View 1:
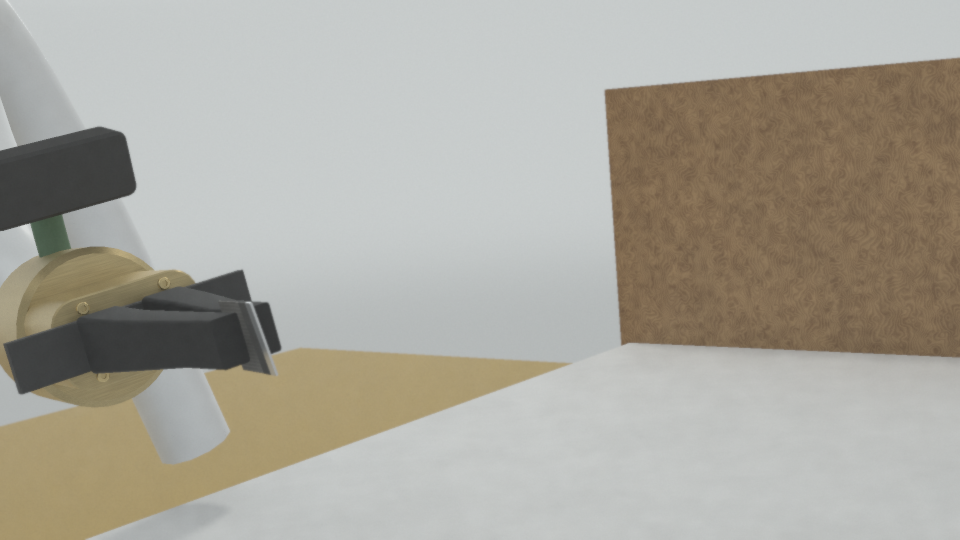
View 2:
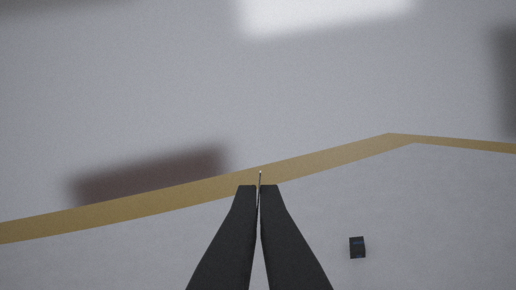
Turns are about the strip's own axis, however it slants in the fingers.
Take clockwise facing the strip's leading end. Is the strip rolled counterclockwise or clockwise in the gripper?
counterclockwise
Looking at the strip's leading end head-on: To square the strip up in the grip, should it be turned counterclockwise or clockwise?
clockwise
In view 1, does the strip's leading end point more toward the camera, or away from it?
toward
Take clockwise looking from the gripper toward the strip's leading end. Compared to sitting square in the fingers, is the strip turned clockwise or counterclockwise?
clockwise
